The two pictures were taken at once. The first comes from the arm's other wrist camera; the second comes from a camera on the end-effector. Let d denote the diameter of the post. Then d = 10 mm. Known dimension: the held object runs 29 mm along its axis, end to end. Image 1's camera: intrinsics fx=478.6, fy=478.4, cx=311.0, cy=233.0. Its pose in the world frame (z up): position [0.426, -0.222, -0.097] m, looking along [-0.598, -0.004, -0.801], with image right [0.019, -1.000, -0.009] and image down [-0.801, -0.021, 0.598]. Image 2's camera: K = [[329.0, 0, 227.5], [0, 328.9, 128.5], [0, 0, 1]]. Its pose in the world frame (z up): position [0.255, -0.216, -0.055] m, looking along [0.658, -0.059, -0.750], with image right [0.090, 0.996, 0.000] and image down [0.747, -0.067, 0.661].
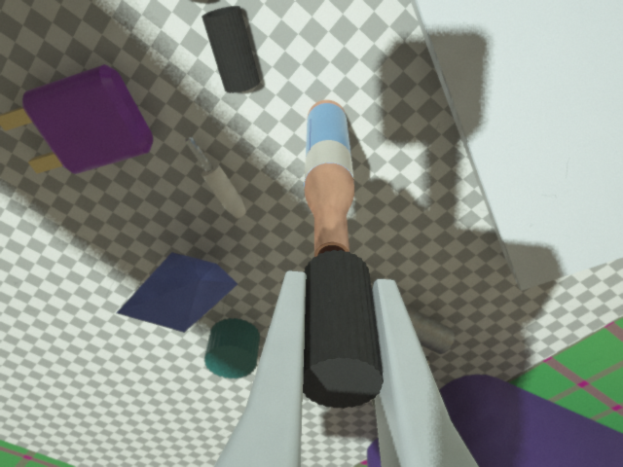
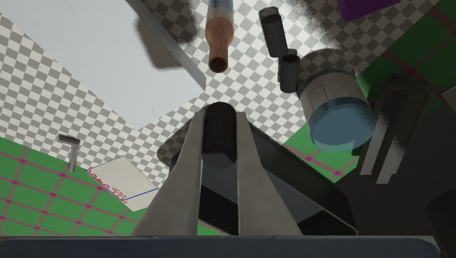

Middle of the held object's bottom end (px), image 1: [336, 275]
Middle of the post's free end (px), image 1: [332, 256]
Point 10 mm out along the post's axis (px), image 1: [333, 280]
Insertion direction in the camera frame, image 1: [0.01, -0.60, 0.80]
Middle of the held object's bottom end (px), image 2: [220, 114]
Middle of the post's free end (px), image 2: [218, 64]
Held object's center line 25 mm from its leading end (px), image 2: [219, 150]
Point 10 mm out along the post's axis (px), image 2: [217, 75]
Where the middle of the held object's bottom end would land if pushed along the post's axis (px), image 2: [221, 86]
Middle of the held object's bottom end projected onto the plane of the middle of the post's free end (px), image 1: [333, 217]
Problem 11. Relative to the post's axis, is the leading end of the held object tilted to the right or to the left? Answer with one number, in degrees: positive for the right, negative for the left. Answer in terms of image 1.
0
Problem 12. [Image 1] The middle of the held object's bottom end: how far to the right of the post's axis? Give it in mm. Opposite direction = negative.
0.9
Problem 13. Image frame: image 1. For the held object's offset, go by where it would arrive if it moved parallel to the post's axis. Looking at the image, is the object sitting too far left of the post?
No
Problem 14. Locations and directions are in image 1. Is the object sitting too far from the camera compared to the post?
No
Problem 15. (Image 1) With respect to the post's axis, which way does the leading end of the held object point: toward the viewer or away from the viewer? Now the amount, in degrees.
Toward, 1 deg
